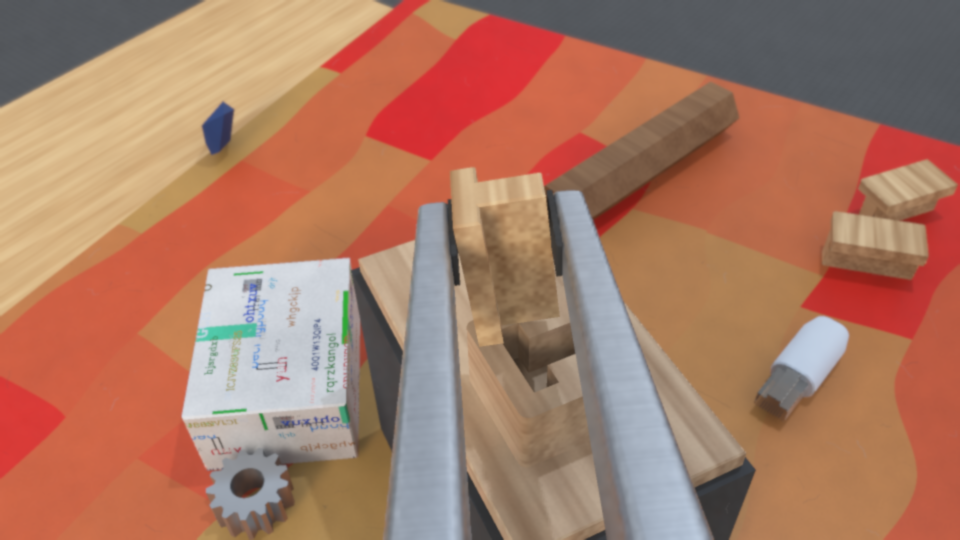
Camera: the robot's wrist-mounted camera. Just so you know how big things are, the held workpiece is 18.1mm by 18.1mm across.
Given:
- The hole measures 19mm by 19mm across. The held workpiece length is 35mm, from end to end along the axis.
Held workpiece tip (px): (517,311)
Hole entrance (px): (551,346)
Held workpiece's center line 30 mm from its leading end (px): (500,208)
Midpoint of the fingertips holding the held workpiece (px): (500,209)
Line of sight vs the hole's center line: 39 degrees
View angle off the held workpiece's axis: 44 degrees
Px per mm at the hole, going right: 4.5
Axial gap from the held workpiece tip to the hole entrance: 6.0 mm
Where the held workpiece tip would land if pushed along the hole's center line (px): (517,329)

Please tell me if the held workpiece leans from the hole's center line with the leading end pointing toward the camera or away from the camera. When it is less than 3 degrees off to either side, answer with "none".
none

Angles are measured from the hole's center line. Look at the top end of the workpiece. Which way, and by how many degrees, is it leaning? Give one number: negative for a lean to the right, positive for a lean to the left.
+7°

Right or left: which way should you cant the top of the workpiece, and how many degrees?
Right, 7 degrees

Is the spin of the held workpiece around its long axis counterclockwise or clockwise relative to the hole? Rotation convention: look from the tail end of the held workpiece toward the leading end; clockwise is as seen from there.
Clockwise

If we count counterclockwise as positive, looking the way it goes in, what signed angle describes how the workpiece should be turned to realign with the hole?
22°

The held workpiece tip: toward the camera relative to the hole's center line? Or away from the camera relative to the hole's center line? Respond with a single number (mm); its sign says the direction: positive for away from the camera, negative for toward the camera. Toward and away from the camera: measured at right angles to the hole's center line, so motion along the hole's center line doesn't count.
4.5

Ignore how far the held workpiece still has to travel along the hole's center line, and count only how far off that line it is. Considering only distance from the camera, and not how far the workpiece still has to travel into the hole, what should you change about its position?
Move it closer to the camera
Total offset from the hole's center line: 9.1 mm
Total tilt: 7 degrees
